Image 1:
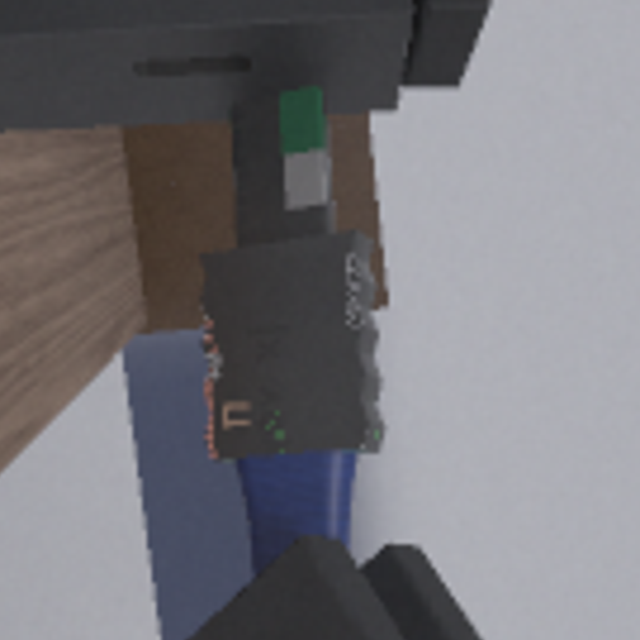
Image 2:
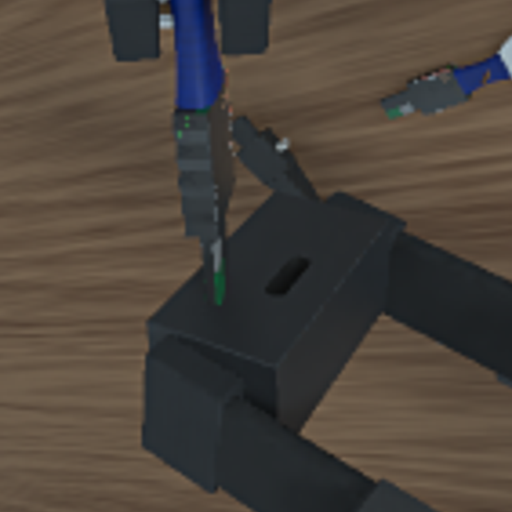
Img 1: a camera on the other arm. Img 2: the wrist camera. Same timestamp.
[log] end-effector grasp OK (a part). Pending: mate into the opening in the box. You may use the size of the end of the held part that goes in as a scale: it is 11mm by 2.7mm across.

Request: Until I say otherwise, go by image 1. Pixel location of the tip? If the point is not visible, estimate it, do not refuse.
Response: (277, 98)

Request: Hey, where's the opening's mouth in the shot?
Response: (192, 66)

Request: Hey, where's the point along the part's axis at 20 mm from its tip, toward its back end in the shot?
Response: (286, 273)

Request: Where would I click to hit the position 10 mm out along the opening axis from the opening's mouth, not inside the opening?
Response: (193, 157)

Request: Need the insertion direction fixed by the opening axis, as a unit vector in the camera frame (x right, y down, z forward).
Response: [-0.02, -0.97, 0.23]

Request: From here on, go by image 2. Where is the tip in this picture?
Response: (218, 287)

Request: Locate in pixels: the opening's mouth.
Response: (288, 276)

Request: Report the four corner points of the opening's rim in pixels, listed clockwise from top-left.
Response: (293, 254), (313, 260), (282, 298), (261, 291)

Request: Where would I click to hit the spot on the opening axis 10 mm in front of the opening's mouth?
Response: (286, 230)

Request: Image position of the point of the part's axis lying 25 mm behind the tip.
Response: (207, 168)

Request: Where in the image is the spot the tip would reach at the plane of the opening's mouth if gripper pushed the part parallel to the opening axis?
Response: (218, 288)

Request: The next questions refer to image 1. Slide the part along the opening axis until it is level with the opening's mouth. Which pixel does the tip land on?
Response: (277, 96)

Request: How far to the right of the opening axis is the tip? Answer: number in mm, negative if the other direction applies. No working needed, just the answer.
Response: 9.2

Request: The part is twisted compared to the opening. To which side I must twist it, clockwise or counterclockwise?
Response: Clockwise

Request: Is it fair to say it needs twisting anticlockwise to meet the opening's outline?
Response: No

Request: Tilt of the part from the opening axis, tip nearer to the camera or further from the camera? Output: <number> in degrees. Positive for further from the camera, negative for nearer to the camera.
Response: -1

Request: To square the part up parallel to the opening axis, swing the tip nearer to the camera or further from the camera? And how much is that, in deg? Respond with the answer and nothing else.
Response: 1 degree further

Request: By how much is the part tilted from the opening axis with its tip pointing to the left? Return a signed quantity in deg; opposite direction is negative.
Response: 1

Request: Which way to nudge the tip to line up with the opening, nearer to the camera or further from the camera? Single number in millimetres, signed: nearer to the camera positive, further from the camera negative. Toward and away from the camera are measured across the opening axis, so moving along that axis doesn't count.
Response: 9.0

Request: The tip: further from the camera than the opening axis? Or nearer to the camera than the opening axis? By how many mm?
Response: 9.0 mm further
